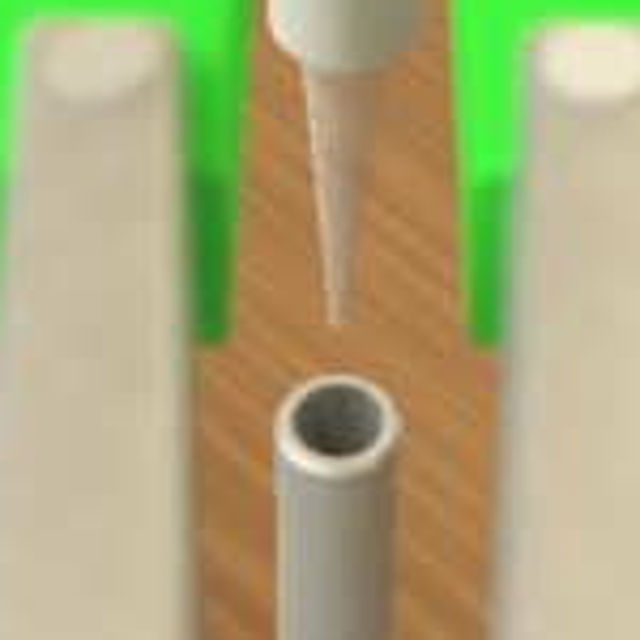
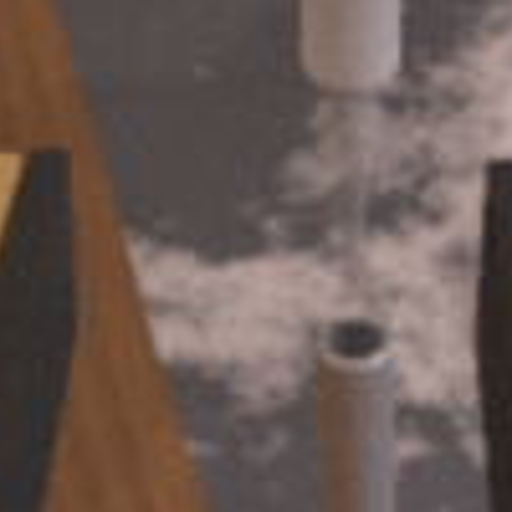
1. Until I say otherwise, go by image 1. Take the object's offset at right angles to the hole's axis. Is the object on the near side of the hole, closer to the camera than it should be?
No
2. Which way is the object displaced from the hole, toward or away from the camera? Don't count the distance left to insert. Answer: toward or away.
away
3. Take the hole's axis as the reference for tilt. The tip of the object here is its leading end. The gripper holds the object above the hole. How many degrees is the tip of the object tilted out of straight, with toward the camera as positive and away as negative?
-2°
